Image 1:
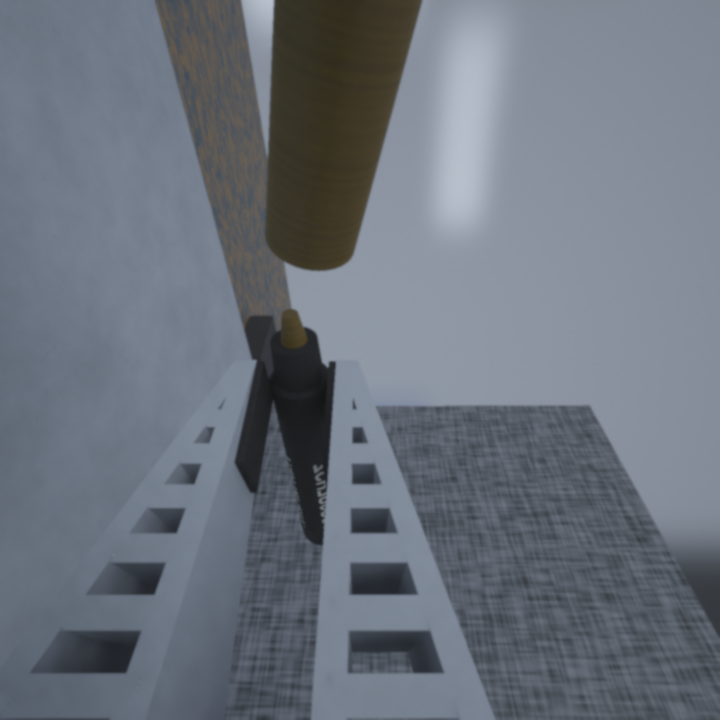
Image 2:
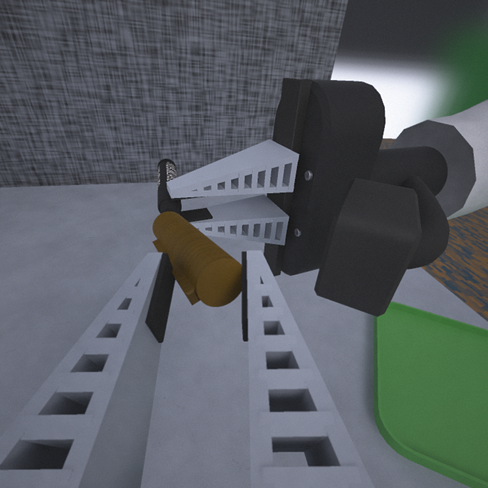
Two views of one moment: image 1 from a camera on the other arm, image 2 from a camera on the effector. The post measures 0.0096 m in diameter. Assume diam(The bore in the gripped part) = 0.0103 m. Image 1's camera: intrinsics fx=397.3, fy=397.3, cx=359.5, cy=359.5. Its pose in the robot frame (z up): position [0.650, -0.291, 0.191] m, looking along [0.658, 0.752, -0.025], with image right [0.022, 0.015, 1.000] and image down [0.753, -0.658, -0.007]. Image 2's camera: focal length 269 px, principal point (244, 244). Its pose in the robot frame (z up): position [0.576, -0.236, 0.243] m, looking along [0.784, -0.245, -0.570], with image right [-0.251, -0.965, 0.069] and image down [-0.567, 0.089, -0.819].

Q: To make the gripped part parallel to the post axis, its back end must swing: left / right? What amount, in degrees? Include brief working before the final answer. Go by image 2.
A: Leading end at (169, 227)
50 mm back along its center line: (215, 276)
If it were straight, that would be at (175, 320)
The difference has a component of 42.1 px right
At about 3.77 px/mm, that's 42.1 / 3.77 = 11.2 mm
Its back end leans asin(11.2 / 50) = 13° that way, so its leading end points left
Answer: 13° left
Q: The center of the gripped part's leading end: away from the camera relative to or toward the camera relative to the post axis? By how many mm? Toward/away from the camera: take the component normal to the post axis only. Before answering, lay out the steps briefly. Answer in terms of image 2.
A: Image 2: leading end at (169, 227), post at (171, 221)
Image 1: leading end at (310, 240), post at (289, 313)
Let g be the gap along the axis, d the offset away from image 2's camera, and s the offset to the right in image 2
s ≈ -1.0 mm
In image 2 it looks 2.2 mm out along the axis: 0.5 g + 0.87 d + 0.01 s = 2.2
In image 1 it looks 10.4 mm out along the axis: 0.83 g + 0.14 d - 0.54 s = 10.4
Solving: g = 12.7 mm, d = -4.7 mm
Answer: 4.7 mm toward
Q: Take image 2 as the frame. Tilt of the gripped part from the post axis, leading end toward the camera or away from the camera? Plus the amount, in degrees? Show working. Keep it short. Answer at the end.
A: Leading end at (169, 227)
50 mm back along its center line: (215, 276)
If it were straight, that would be at (175, 320)
The difference has a component of 32.4 px toward the camera
At about 2.63 px/mm, that's 32.4 / 2.63 = 12.3 mm
Its back end leans asin(12.3 / 50) = 14° that way, so its leading end points away from the camera
Answer: 14° away
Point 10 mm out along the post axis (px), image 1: (281, 259)
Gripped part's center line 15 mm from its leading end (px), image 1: (326, 141)
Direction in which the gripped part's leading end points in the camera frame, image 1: [-0.22, 0.56, 0.80]
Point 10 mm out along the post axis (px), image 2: (171, 233)
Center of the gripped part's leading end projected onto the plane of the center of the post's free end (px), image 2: (168, 212)
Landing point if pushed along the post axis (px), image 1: (318, 310)
